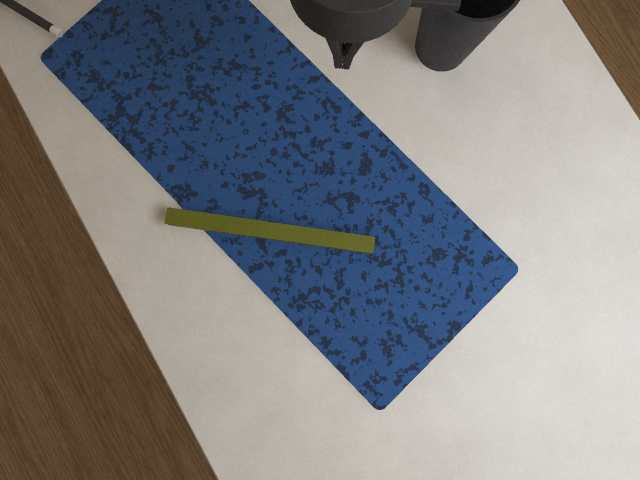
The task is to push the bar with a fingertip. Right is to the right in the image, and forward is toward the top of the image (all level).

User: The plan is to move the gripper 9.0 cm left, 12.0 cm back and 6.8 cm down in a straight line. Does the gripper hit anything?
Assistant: No
